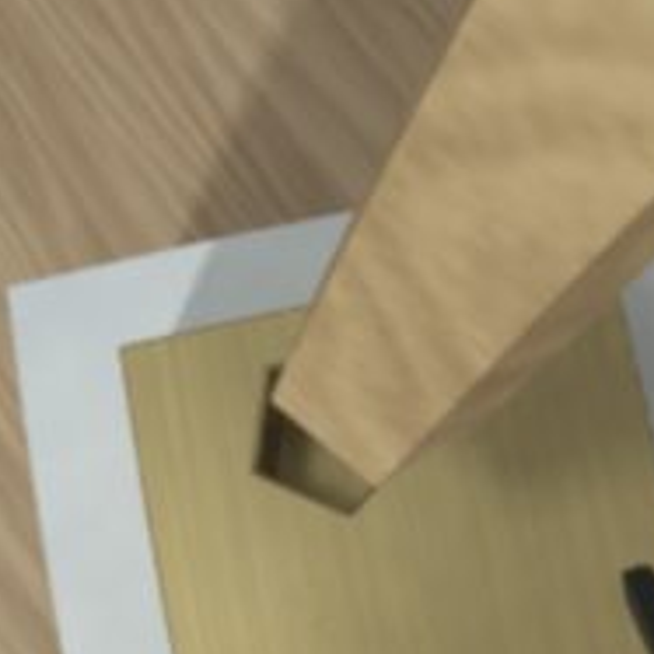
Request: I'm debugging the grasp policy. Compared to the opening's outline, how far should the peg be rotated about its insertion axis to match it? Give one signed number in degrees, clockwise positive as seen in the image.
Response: -14°
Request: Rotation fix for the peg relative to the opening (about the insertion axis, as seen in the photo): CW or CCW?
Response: CCW
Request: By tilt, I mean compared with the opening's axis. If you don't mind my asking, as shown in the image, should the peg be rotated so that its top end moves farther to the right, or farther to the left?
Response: Its top end should move 15° farther to the left.
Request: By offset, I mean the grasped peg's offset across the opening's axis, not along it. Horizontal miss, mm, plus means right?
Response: 11.6 mm
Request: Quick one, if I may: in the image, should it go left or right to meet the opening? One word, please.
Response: left
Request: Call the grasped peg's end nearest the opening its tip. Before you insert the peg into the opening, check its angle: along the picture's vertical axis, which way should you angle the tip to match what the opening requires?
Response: Up
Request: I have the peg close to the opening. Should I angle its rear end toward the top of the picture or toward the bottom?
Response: Bottom
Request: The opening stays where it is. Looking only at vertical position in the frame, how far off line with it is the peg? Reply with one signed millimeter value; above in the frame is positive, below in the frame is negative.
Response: -7.6 mm
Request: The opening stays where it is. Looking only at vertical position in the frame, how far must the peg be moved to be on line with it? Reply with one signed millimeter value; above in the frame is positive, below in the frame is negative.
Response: +7.6 mm
